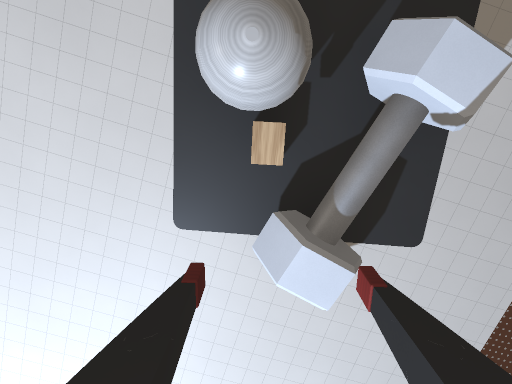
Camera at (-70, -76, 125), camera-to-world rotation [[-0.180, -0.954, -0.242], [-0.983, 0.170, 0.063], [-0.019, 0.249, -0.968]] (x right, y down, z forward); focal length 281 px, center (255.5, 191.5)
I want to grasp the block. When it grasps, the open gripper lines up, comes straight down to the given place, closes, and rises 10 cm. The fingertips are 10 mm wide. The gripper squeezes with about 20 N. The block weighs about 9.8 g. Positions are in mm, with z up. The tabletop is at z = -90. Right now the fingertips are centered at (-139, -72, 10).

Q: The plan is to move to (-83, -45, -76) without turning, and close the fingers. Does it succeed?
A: No.
